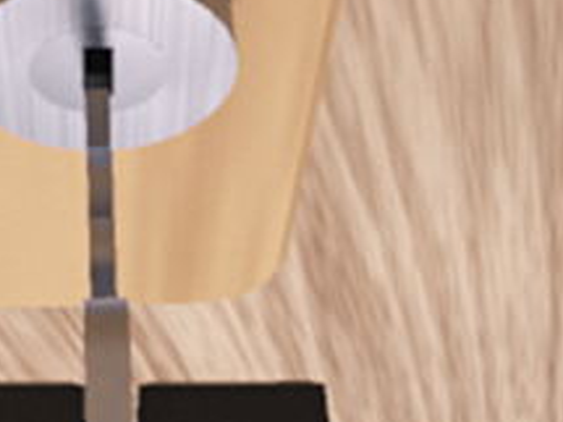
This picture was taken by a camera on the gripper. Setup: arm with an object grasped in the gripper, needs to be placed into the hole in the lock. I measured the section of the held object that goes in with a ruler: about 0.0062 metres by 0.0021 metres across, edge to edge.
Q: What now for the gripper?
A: It's lined up and straight, so guide it straight in.
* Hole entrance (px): (98, 71)
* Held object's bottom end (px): (96, 80)
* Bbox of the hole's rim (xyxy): [82, 46, 114, 95]
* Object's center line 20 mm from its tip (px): (103, 284)
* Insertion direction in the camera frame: [-0.03, -0.83, 0.56]
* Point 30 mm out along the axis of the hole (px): (106, 388)
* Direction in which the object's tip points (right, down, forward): [-0.03, -0.83, 0.56]
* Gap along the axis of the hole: 1.2 mm
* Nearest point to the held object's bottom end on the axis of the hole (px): (98, 82)
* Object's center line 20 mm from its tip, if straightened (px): (102, 284)
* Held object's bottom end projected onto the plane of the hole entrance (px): (96, 69)
